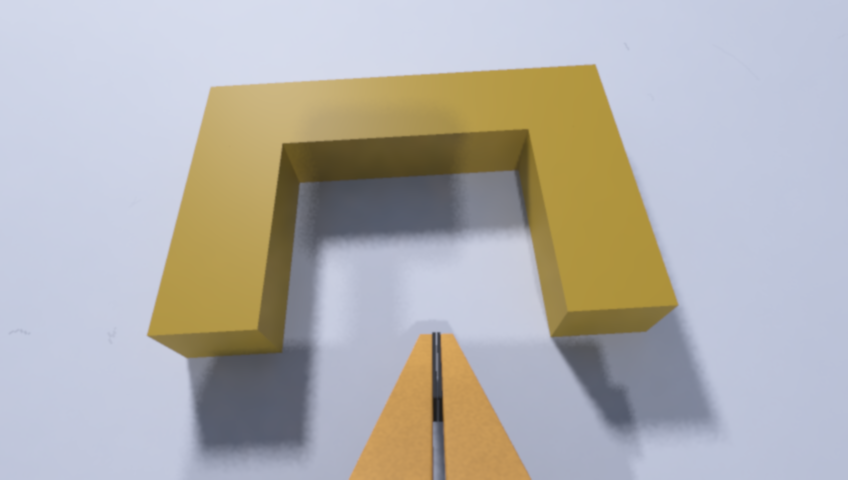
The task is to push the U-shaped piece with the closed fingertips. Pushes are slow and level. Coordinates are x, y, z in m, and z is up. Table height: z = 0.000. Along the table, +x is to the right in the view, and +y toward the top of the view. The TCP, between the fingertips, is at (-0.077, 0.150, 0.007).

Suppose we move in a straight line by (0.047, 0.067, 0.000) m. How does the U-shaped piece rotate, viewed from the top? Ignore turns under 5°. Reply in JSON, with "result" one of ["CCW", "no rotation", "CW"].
{"result": "CCW"}
